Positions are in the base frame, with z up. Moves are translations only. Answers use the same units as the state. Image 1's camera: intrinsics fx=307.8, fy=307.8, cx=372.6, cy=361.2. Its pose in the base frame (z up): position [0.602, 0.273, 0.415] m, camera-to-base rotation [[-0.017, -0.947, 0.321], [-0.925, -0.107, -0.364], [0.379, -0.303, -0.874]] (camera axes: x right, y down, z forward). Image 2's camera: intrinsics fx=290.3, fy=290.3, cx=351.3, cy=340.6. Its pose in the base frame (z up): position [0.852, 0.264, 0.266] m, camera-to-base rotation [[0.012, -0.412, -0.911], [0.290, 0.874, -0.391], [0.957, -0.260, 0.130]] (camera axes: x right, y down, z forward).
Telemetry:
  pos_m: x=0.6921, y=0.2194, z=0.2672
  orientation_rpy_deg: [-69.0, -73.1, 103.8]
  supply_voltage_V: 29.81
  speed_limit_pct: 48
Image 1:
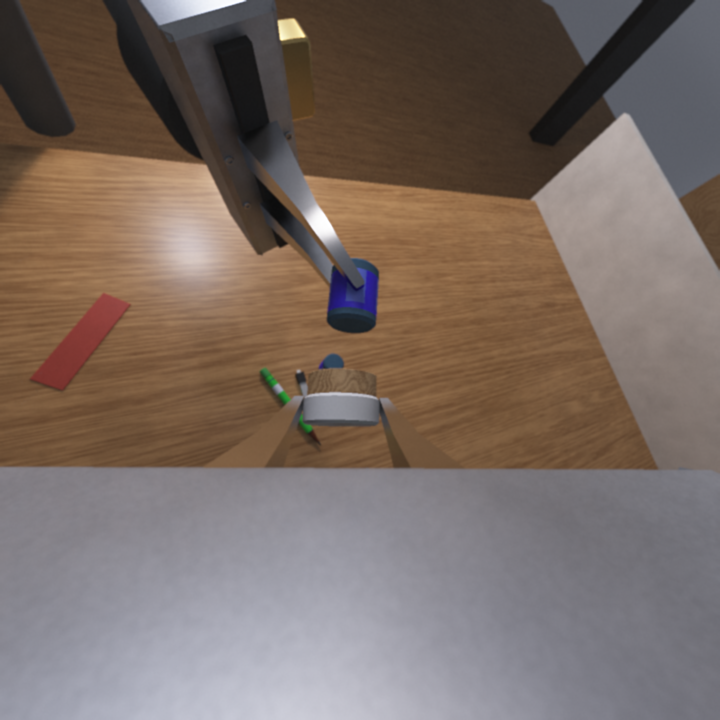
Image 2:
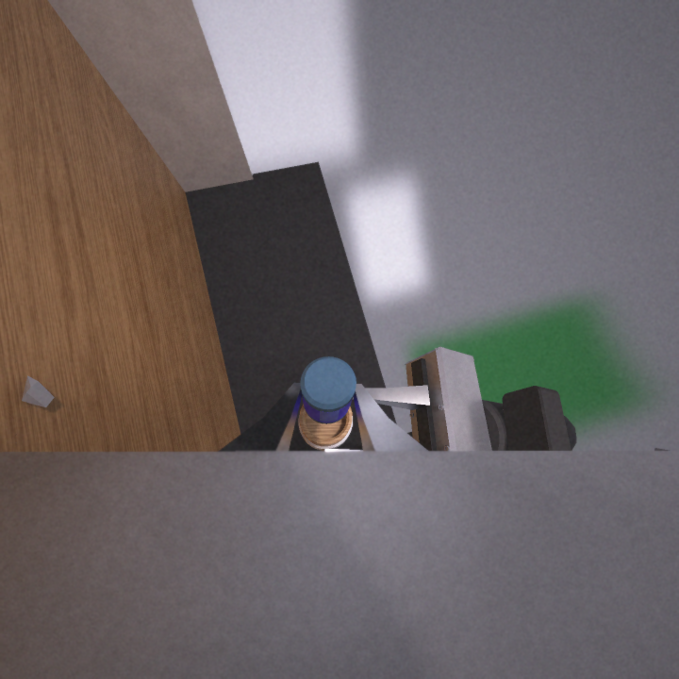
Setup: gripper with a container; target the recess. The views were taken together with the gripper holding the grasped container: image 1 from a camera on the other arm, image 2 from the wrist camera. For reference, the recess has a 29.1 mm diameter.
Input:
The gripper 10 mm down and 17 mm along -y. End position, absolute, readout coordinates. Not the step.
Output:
x=0.6921, y=0.2024, z=0.2572

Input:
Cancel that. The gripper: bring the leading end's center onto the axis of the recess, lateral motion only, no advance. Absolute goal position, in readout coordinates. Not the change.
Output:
x=0.6922, y=0.2227, z=0.2660
